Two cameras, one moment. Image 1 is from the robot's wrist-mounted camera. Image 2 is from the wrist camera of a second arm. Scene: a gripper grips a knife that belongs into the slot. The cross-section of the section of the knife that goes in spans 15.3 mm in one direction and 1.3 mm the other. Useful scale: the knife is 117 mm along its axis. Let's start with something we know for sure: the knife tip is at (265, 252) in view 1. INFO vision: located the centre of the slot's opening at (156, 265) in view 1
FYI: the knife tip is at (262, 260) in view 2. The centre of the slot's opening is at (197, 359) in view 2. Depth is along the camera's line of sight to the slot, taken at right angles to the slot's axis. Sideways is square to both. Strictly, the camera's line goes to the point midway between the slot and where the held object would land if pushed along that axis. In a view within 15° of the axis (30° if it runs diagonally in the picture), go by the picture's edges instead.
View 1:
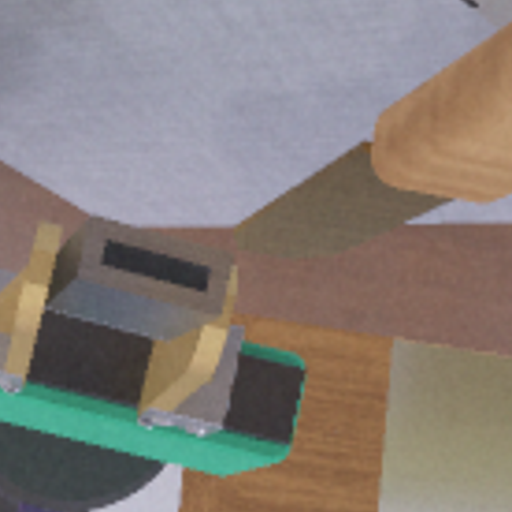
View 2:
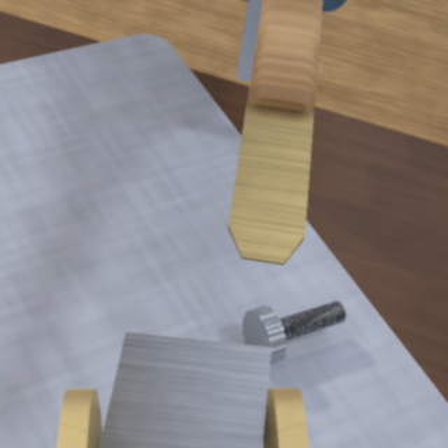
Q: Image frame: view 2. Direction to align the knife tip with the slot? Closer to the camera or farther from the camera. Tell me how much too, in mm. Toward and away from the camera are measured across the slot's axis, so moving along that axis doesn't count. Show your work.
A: View 2: tip at (262, 260), slot at (197, 359)
View 1: tip at (265, 252), slot at (156, 265)
Let g be the gap along the axis, d the offset away from view 2's camera, and s the offset to the right in view 2
s ≈ 9.4 mm
In view 2 it looks 20.8 mm out along the axis: 0.8 g - 0.6 d + 0.03 s = 20.8
In view 1 it looks 13.9 mm out along the axis: 0.34 g + 0.69 d + 0.64 s = 13.9
Solving: g = 25.0 mm, d = -0.9 mm
So: 0.9 mm farther

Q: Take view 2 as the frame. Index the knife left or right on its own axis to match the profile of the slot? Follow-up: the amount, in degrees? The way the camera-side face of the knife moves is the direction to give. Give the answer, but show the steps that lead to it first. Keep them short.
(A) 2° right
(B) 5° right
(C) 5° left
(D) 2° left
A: Across its tip, its midline runs from (241, 257) to (283, 264)
Matched to the slot, that would run from (241, 258) to (284, 262)
So it's rolled about 5° right
So: C

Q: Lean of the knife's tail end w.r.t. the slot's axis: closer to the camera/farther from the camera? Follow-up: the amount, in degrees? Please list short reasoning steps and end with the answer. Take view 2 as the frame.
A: Tip at (262, 260)
50 mm back along its center line: (280, 102)
If it were straight, that would be at (280, 102)
The difference has a component of 0.0 px farther from the camera
At about 3.91 px/mm, that's 0.0 / 3.91 = 0.0 mm
Its tail end leans asin(0.0 / 50) = 0° that way
So: 0°
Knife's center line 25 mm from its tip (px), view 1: (340, 210)
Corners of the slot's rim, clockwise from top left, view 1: (106, 238), (211, 267), (205, 292), (100, 264)
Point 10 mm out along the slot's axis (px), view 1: (174, 253)
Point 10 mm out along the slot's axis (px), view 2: (204, 316)
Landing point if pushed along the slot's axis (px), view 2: (251, 363)
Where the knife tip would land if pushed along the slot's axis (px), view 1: (209, 283)
